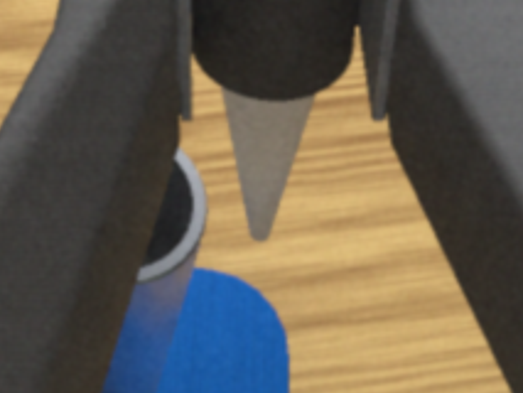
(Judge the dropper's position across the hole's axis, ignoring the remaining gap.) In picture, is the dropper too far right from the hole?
Yes
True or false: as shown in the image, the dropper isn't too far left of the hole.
True
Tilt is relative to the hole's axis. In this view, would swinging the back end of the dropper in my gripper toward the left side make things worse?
Yes
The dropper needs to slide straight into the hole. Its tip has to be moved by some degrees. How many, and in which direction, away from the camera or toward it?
10 degrees, away from the camera.
